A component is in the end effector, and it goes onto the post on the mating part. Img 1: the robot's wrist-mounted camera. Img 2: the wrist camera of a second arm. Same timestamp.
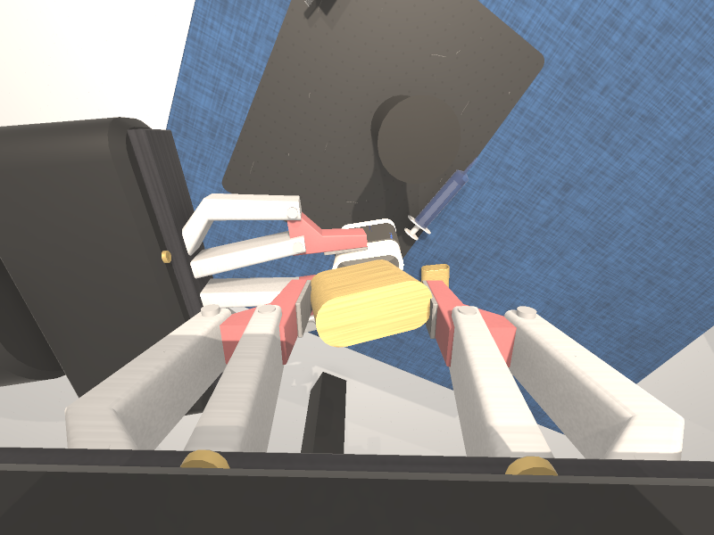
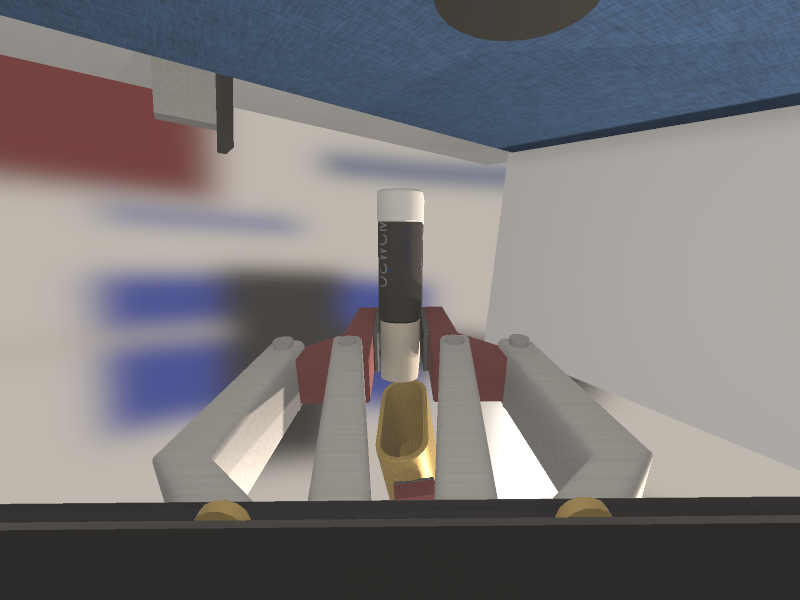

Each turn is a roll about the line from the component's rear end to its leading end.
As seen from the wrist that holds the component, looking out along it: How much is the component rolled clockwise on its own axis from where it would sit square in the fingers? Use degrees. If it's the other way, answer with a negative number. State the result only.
-9

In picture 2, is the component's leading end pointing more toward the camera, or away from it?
Toward
